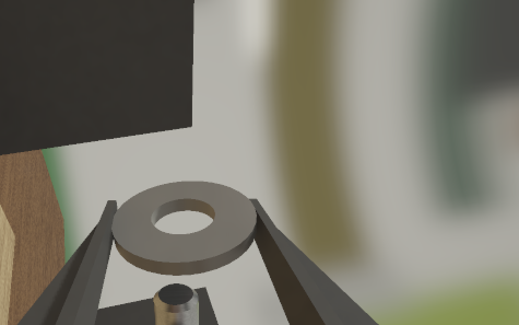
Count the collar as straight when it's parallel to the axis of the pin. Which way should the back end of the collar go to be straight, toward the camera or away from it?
Away from the camera, by 8°.
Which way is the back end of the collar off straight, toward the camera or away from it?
Toward the camera, by 8°.
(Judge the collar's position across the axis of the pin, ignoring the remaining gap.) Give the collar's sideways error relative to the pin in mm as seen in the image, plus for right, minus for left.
+4.2 mm
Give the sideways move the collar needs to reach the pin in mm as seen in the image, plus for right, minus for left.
-4.2 mm
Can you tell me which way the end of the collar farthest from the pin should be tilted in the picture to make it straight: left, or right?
Right
